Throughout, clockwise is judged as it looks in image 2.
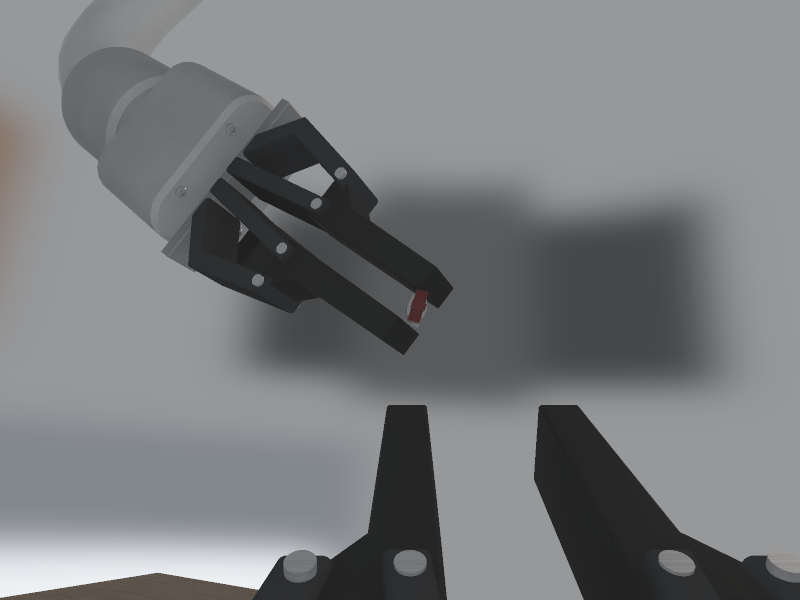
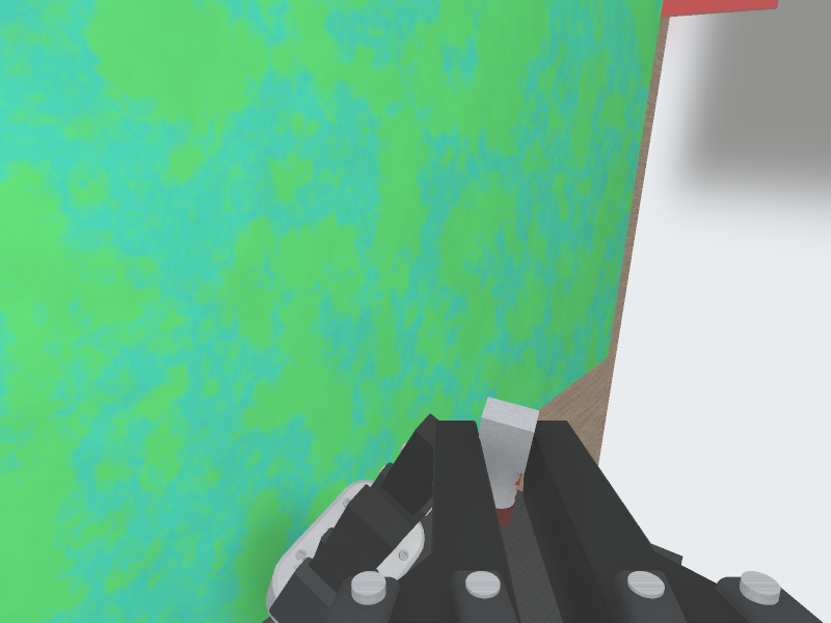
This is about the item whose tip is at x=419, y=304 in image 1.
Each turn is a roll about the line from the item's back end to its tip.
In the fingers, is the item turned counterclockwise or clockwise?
clockwise
